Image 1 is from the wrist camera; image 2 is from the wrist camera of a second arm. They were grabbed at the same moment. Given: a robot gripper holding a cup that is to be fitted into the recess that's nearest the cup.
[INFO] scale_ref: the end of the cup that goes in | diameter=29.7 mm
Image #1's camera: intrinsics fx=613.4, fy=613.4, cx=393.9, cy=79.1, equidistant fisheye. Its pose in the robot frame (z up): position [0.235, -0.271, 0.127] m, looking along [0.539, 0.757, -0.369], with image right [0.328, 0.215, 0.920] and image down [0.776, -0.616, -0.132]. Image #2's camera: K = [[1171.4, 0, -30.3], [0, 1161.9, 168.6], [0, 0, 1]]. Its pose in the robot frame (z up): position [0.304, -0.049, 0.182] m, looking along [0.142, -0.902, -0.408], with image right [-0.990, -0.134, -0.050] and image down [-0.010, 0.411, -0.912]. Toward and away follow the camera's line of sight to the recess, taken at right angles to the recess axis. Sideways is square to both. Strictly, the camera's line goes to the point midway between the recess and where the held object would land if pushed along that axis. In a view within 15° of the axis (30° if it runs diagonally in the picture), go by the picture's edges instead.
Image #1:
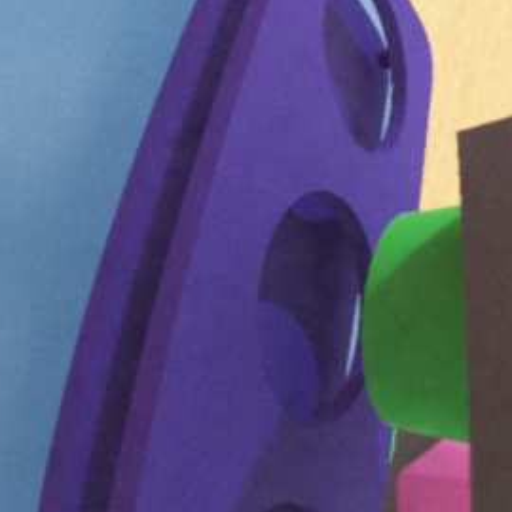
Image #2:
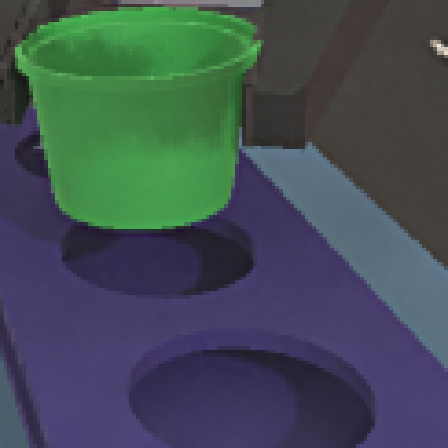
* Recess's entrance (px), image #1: [327, 309]
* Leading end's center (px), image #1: [407, 320]
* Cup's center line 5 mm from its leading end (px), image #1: [442, 321]
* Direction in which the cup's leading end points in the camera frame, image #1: [-0.93, 0.09, 0.36]
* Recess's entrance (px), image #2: [157, 248]
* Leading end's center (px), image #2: [142, 191]
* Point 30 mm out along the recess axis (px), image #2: [160, 87]
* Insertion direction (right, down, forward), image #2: [0.05, 0.91, 0.41]
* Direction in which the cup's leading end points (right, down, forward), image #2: [0.09, 0.92, 0.39]
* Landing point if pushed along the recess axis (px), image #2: [141, 248]
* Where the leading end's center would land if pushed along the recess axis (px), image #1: [335, 318]
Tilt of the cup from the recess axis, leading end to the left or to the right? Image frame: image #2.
Right
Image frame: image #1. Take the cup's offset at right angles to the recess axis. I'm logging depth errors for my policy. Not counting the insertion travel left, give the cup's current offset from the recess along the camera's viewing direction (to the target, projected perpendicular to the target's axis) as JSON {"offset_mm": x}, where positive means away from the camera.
{"offset_mm": 2.4}
